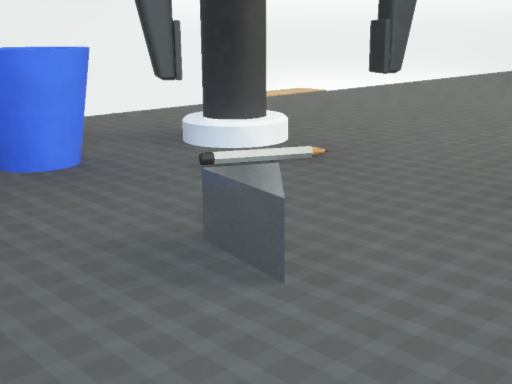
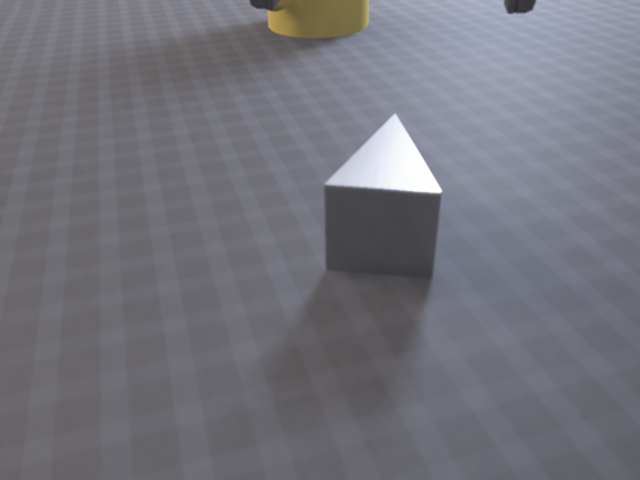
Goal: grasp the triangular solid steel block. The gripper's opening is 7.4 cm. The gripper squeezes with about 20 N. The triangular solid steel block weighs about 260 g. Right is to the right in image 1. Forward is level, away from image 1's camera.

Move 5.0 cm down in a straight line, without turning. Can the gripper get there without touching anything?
Yes.
